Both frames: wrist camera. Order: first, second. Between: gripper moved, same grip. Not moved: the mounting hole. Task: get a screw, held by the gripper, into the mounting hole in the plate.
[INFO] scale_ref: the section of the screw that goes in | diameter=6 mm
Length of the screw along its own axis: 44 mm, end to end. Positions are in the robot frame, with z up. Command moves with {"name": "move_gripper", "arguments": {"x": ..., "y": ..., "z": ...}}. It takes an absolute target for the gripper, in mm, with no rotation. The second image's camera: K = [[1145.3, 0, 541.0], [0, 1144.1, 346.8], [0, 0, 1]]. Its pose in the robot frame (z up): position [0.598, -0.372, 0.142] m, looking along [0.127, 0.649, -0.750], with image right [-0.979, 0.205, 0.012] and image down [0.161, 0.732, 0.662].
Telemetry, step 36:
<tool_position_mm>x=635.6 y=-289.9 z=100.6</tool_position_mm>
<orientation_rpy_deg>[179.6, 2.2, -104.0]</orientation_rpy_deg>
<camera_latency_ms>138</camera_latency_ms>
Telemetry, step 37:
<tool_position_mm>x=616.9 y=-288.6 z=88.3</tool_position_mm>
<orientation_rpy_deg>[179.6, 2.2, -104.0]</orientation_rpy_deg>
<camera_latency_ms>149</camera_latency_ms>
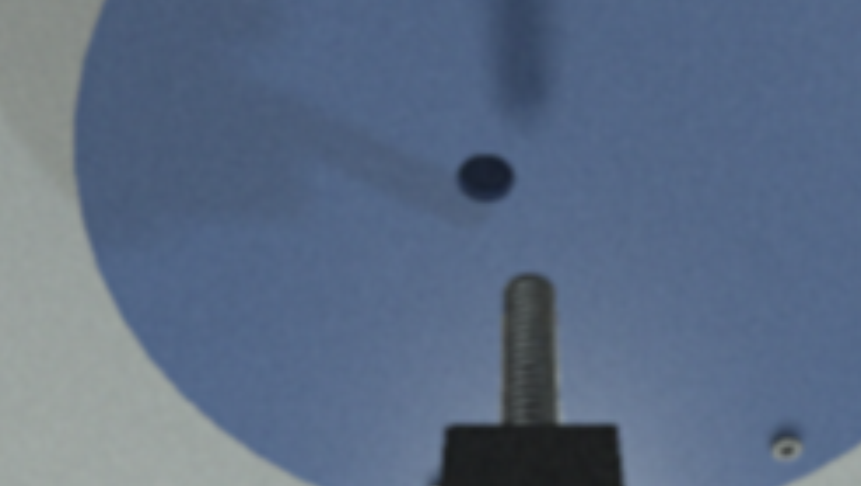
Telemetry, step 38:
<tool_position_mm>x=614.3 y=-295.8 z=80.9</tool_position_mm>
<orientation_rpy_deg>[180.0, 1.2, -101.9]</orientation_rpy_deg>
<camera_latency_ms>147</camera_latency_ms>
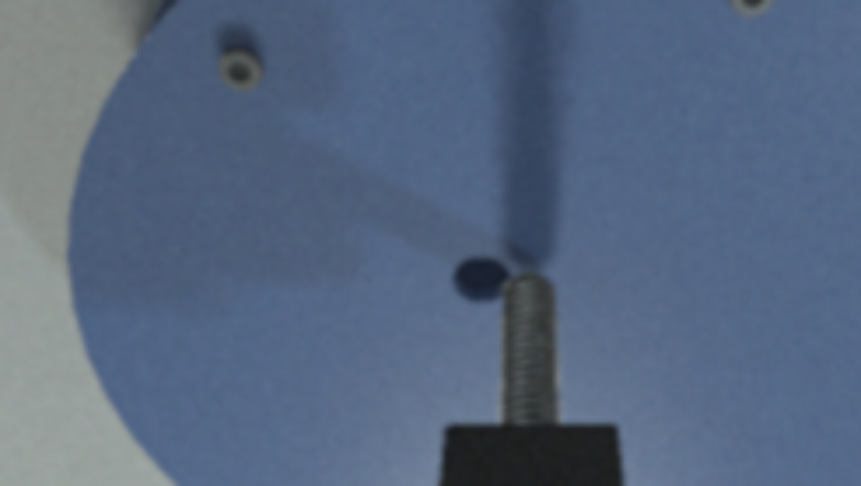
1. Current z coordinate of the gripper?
80.9
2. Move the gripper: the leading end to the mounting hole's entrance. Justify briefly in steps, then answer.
Now at x=614.3 y=-295.8 z=80.9
Move by x=5.0 y=-0.9 z=-2.2
x: 614.3 + 5.0 = 619.3
y: -295.8 - 0.9 = -296.7
z: 80.9 - 2.2 = 78.7
Answer: {"name": "move_gripper", "arguments": {"x": 619.3, "y": -296.7, "z": 78.7}}
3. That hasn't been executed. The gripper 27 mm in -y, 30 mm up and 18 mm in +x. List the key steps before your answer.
Now at x=614.3 y=-295.8 z=80.9
Move by x=18.0 y=-27.0 z=30.0
x: 614.3 + 18.0 = 632.3
y: -295.8 - 27.0 = -322.8
z: 80.9 + 30.0 = 110.9
Answer: {"name": "move_gripper", "arguments": {"x": 632.3, "y": -322.8, "z": 110.9}}
